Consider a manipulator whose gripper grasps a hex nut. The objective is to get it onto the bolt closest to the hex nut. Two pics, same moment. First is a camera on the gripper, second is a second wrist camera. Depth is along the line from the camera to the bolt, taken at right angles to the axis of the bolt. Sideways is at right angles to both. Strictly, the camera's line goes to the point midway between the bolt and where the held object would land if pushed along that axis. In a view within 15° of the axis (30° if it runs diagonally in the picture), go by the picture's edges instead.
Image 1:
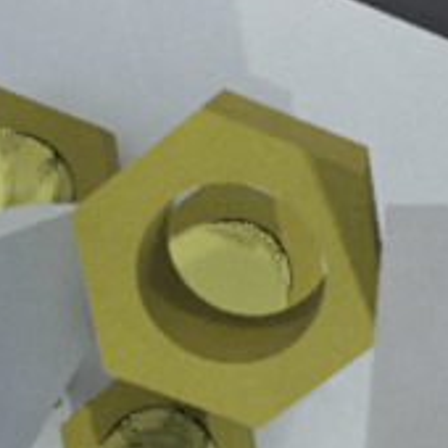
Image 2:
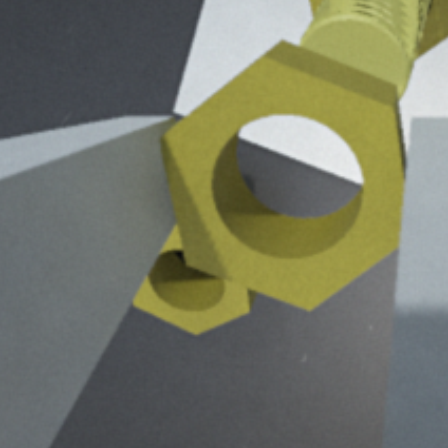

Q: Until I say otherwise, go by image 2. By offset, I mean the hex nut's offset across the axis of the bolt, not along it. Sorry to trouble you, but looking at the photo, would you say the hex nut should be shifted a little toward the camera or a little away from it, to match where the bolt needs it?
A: toward
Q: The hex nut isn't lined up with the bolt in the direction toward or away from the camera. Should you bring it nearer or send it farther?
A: Nearer
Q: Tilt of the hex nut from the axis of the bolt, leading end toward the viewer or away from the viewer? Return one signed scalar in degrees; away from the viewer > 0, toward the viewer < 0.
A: 15
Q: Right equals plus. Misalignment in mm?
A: -1.9 mm
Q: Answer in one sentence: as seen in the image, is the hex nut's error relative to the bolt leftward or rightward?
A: Its error is leftward.
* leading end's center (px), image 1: (251, 236)
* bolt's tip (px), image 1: (215, 293)
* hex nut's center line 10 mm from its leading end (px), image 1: (239, 258)
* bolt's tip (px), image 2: (351, 71)
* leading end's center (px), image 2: (303, 155)
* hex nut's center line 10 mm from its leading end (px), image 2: (294, 174)
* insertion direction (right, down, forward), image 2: [0.09, -0.49, 0.86]
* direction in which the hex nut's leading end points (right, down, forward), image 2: [0.00, -0.28, 0.96]
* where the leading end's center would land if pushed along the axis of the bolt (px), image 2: (321, 113)
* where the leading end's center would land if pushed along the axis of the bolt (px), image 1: (255, 234)
